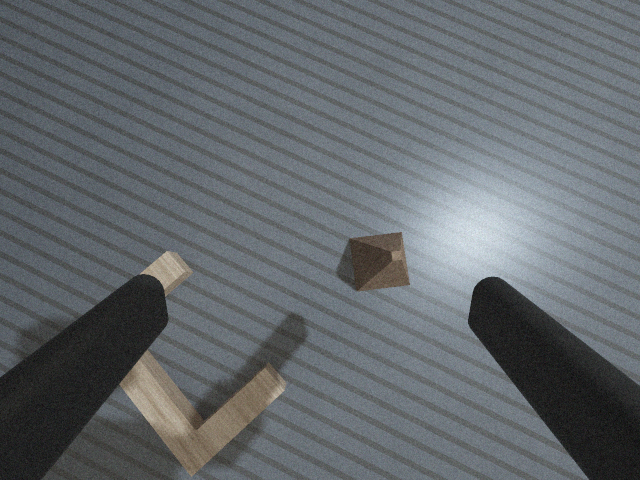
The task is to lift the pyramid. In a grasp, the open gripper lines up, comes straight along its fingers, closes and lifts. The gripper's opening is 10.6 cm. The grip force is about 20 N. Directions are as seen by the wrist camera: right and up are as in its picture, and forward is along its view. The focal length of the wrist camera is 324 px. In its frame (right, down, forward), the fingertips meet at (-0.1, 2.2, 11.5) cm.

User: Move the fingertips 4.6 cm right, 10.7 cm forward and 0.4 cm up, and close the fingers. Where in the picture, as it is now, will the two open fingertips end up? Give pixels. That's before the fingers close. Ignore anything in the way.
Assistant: (309, 265) and (464, 266)

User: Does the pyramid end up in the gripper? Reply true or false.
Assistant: true
